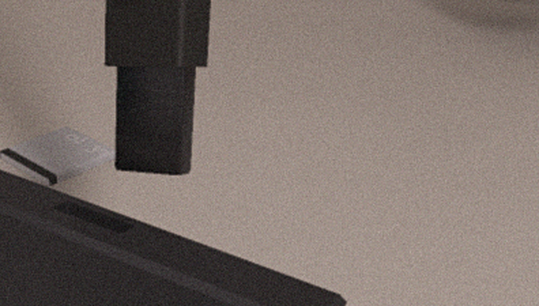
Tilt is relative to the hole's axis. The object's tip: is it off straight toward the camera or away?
Toward, by 10°.
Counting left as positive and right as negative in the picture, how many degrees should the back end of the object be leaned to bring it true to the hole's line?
-9°
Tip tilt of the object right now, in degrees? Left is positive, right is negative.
-9°
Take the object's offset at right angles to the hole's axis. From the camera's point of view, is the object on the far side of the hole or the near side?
The far side
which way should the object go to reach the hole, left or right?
left
